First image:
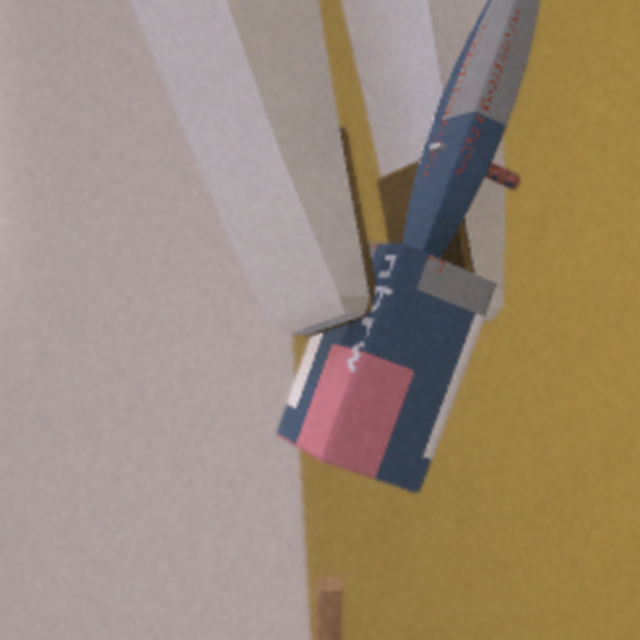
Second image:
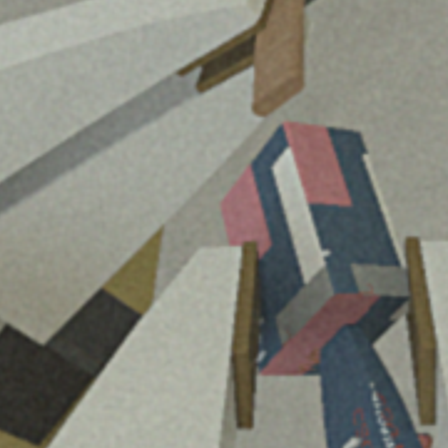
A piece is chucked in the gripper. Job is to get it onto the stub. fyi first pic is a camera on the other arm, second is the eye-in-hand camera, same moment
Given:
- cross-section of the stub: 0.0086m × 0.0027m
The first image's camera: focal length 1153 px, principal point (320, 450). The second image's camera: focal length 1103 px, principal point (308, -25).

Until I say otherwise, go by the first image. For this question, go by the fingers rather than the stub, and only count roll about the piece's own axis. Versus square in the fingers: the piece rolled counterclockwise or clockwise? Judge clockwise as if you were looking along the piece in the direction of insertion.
clockwise
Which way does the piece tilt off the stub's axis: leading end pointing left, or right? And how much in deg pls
left, 20.2 degrees
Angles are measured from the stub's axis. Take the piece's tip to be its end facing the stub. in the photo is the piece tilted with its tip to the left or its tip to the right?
left
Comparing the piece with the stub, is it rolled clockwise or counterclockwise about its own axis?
counterclockwise
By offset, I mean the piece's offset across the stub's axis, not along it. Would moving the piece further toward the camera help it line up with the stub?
Yes
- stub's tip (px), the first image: (329, 583)
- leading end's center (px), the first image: (344, 463)
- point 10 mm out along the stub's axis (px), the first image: (328, 490)
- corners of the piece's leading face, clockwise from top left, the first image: (273, 434), (363, 465), (422, 495), (321, 461)
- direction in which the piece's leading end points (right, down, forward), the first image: [-0.34, 0.94, 0.05]
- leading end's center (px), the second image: (288, 167)
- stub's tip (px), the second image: (277, 97)
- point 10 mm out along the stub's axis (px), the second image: (276, 147)
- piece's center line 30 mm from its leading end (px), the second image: (357, 402)
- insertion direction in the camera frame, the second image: [0.00, -0.53, 0.84]
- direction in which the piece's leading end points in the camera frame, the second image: [-0.25, -0.70, 0.66]
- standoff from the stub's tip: 12.8 mm
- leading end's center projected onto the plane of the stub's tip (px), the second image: (289, 101)
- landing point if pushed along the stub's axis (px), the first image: (344, 582)
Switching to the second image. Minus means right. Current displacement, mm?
-1.6 mm
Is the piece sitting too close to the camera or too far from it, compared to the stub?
Too far
